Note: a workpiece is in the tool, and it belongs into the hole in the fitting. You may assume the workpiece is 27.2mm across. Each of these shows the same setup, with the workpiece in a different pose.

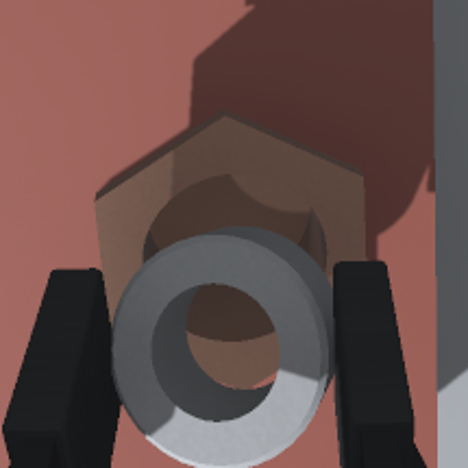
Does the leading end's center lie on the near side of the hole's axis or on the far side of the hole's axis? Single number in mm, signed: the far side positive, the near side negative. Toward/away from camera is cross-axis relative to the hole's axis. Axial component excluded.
3.7
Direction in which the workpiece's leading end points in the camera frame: [0.21, 0.14, 0.97]
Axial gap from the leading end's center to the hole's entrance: 11.8 mm

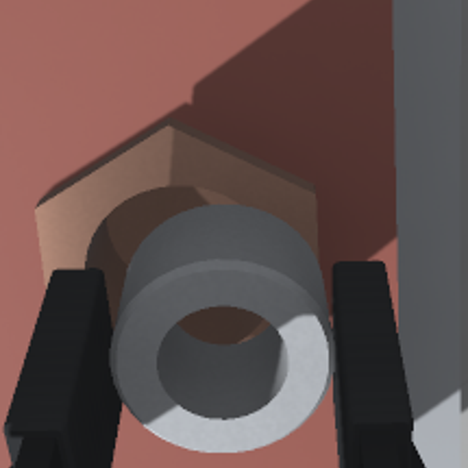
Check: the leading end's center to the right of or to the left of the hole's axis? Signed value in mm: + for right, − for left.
6.2
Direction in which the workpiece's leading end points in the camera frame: [-0.02, -0.27, 0.96]
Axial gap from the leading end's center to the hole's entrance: 5.1 mm

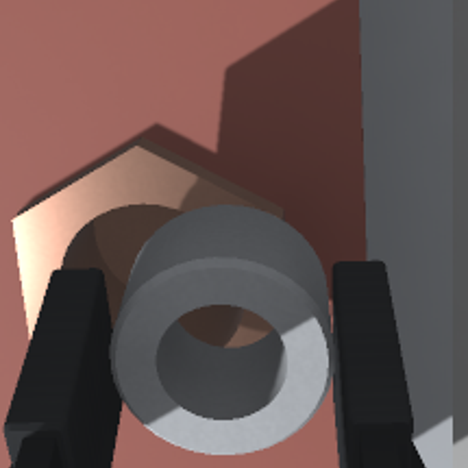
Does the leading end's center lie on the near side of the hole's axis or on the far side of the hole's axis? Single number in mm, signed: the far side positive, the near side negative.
-6.8
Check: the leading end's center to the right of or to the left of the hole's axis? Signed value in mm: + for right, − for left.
10.4
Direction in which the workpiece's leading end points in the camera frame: [0.02, -0.24, 0.97]
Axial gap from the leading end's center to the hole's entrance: 5.7 mm

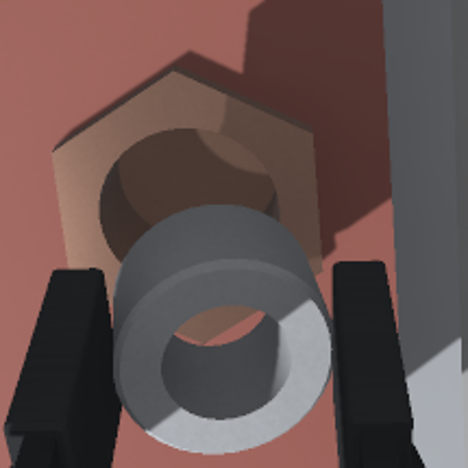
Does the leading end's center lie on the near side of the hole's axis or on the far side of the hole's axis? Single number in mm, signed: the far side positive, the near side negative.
4.0
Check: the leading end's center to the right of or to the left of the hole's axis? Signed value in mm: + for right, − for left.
5.4
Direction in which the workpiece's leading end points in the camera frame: [-0.15, -0.27, 0.95]
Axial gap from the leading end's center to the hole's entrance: 15.0 mm

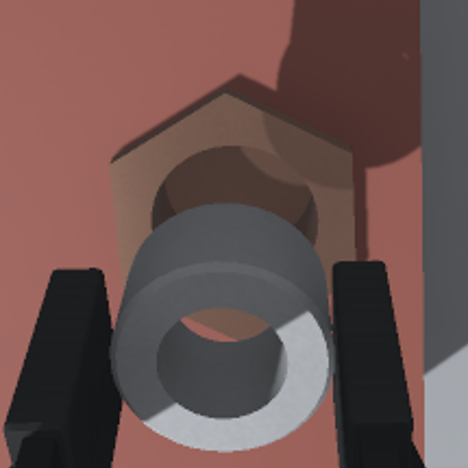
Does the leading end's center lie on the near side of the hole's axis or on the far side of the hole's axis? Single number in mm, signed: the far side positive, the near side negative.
-2.3
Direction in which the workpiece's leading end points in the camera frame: [0.01, -0.30, 0.95]
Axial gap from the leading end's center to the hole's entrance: 24.1 mm

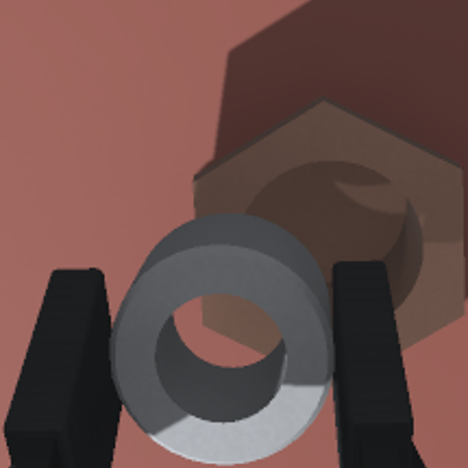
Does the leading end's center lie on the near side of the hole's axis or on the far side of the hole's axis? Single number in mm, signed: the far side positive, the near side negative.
4.0
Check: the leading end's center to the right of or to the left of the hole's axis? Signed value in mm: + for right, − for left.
-14.2
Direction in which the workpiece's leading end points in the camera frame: [0.05, -0.06, 1.00]
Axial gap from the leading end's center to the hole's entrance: 10.5 mm

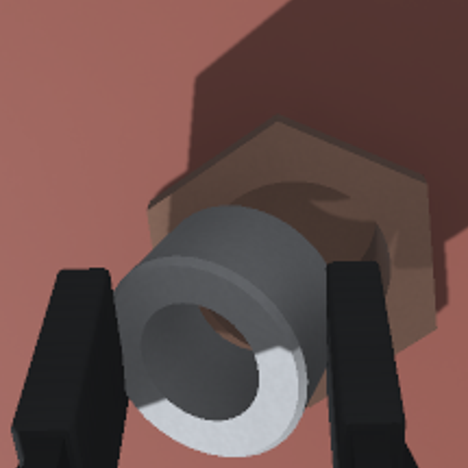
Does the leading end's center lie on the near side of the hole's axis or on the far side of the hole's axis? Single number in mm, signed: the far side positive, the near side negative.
0.7
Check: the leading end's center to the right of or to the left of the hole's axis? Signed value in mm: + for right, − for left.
-6.5
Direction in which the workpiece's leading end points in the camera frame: [0.38, -0.25, 0.89]
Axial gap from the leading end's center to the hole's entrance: 6.0 mm

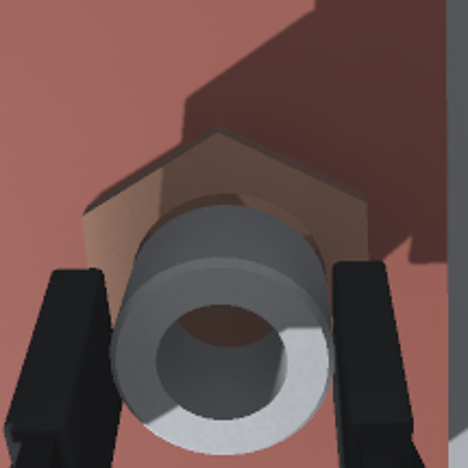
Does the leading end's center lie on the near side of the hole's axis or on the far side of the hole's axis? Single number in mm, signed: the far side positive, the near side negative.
0.0
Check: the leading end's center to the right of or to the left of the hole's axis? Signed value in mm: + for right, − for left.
0.0
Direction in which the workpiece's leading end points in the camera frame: [0.02, -0.24, 0.97]
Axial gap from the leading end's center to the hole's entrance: 3.2 mm
